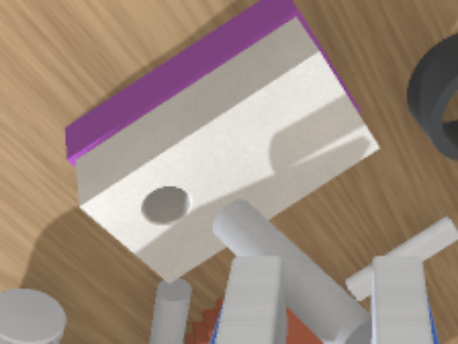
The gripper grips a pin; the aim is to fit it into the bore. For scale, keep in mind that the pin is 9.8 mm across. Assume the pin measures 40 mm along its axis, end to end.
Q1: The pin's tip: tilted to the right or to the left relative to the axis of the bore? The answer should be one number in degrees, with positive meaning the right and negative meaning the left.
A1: -22.3
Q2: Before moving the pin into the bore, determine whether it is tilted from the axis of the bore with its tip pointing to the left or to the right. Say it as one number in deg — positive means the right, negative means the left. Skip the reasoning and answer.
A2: -22.3
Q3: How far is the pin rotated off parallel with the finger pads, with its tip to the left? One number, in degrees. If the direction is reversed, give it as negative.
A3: 42.7
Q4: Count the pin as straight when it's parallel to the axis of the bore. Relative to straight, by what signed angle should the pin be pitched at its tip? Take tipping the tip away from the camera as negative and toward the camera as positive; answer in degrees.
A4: -7.9°
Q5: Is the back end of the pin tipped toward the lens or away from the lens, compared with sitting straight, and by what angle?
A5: Away from the lens, 7.9°
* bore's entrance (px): (167, 206)
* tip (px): (231, 218)
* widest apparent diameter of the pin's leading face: 46 px
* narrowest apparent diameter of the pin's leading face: 26 px
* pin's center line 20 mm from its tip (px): (290, 274)
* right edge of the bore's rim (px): (190, 199)
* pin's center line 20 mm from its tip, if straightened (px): (254, 284)
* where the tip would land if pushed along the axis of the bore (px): (223, 192)
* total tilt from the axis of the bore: 23.6°
